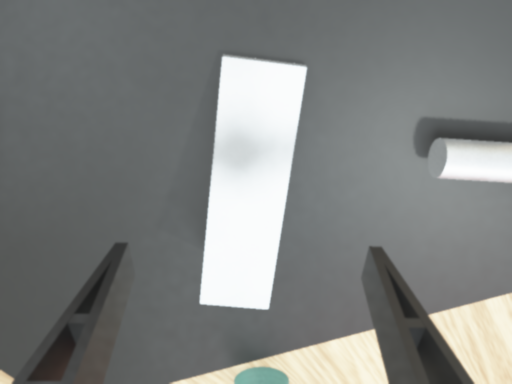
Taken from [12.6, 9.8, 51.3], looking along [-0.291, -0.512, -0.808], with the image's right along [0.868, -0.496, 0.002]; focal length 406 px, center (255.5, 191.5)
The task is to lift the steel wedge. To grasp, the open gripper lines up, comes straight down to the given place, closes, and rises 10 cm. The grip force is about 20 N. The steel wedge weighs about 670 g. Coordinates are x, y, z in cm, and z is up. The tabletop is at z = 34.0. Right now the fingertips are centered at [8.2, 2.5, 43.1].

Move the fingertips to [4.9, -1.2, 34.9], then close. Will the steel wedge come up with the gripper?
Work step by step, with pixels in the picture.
Open fingertips: [167, 211] and [296, 213]
Their height above the table: 0.9 cm
Way in: clear.
The fingers overlap it by 2.0 cm from their tips.
Width at the pads: 3.6 cm
Once gripped, the pads press on it about 5° from head-on.
Weight: about 670 g
Center of mass: [244, 214], 0.2 cm horizontally from the middle of where it's gripped
The pads can hold that.
Answer: Yes.

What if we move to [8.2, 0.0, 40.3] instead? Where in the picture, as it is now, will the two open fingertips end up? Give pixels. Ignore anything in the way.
[195, 247] and [373, 250]

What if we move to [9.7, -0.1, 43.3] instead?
[223, 301] and [442, 304]
